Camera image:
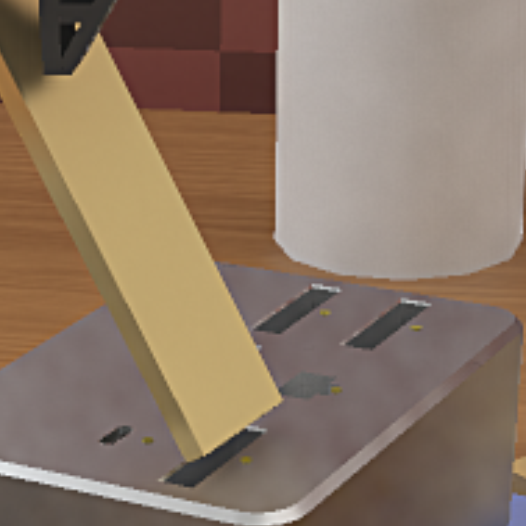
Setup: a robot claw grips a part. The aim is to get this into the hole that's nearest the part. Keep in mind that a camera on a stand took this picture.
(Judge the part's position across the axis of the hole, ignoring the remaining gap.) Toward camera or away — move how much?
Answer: 3.7 mm toward the camera.
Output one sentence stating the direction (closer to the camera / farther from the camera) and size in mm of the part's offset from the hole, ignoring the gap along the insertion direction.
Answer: The part is 3.7 mm farther from the camera.
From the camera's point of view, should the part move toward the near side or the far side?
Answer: Toward the near side.
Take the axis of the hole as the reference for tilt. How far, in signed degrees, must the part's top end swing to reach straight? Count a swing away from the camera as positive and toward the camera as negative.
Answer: -15.2°
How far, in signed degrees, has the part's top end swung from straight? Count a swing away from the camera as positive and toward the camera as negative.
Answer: +15.2°
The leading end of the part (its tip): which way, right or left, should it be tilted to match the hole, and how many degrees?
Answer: Left, 27.2°
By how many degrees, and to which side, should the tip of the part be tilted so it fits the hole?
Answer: 27.2° to the left
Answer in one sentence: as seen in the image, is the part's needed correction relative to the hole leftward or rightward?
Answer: Its needed correction is leftward.
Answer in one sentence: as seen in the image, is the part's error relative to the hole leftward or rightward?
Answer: Its error is rightward.
